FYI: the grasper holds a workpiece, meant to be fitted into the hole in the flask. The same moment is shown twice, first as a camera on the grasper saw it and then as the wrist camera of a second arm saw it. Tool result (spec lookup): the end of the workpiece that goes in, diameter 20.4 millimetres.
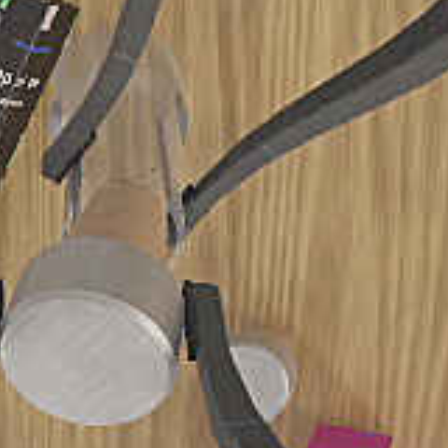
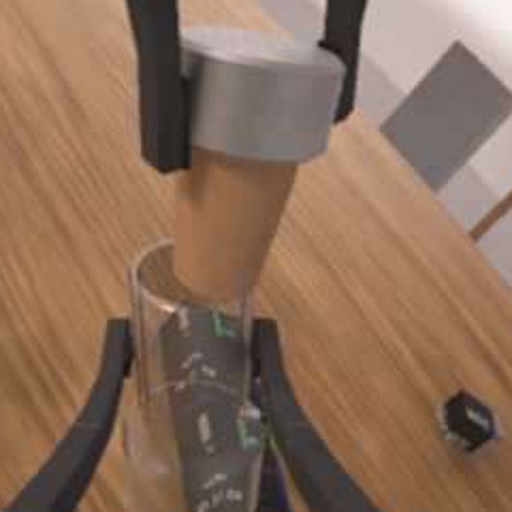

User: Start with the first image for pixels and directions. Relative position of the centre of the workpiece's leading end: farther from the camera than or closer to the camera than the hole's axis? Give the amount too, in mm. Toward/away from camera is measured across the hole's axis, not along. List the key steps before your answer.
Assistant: The first image: tip at (127,215), hole at (124,238)
The second image: tip at (215,274), hole at (191,270)
Let g be the gap along the axis, d the offset away from the first image's camera, and s the offset to the right in the first image
s ≈ 0.7 mm
In the first image it looks -4.4 mm out along the axis: 0.58 g + 0.82 d = -4.4
In the second image it looks -0.9 mm out along the axis: 0.81 g + 0.46 d - 0.36 s = -0.9
Solving: g = 3.8 mm, d = -8.0 mm
Answer: 8.0 mm closer
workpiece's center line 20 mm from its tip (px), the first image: (108,278)
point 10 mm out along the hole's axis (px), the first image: (125,268)
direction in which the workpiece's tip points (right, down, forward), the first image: [0.20, -0.50, 0.84]
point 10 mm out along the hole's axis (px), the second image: (191,226)
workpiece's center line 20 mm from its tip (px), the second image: (234,173)
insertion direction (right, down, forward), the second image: [0.00, 0.84, 0.54]
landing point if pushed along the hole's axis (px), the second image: (214,291)
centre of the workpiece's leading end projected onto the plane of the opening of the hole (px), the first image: (126,204)
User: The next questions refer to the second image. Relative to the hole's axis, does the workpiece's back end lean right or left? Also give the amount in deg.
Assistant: 9 degrees right
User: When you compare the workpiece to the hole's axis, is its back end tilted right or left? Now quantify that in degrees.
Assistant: 9 degrees right
